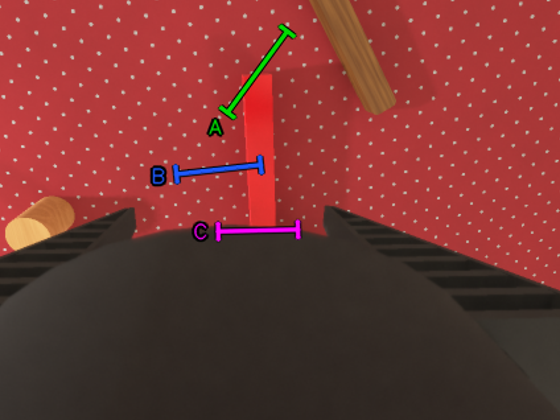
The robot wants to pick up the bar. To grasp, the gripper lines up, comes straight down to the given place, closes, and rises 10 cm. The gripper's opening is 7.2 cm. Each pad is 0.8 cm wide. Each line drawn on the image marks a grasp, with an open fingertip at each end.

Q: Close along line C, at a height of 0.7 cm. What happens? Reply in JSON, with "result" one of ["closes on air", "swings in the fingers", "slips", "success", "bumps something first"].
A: {"result": "success"}
